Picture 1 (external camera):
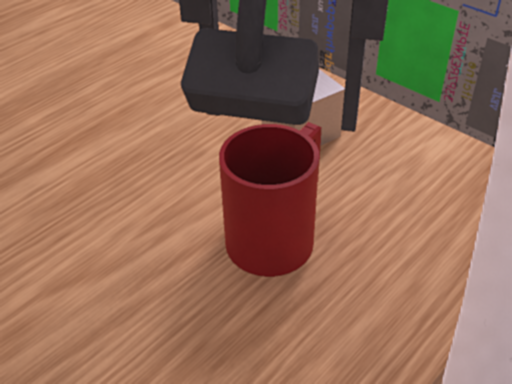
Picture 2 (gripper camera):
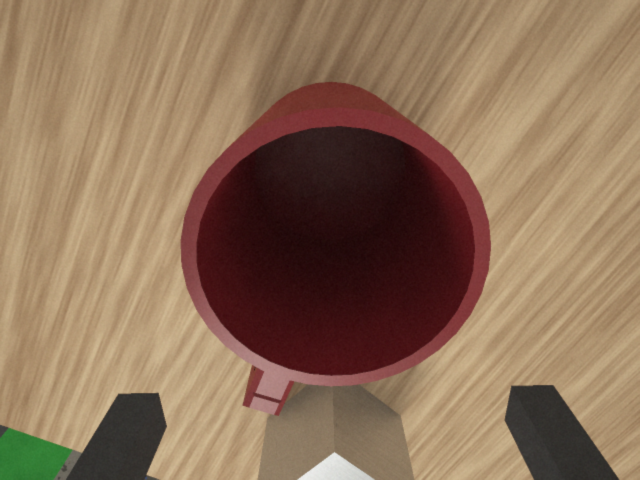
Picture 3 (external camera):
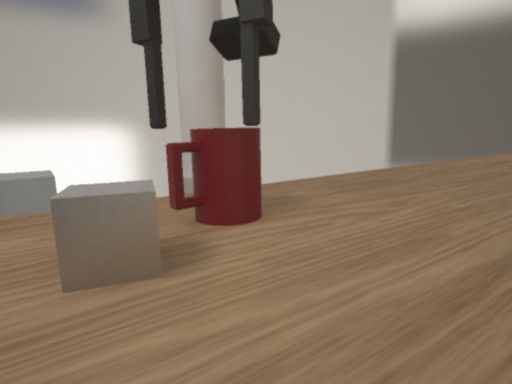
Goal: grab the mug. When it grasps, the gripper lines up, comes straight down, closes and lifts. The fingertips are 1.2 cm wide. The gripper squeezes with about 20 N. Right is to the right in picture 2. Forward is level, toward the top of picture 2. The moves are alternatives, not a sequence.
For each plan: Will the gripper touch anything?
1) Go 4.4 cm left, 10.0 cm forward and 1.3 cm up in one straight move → No.
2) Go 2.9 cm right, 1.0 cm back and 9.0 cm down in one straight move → Yes.
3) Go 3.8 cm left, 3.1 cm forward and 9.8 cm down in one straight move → Yes.
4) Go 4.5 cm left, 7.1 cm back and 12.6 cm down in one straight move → Yes.
